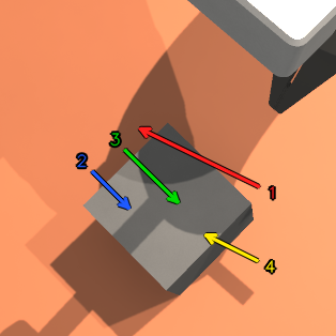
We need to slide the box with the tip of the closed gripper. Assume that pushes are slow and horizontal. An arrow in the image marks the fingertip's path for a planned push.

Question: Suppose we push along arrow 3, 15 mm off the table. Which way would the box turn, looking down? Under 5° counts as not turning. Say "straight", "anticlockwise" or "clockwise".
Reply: clockwise
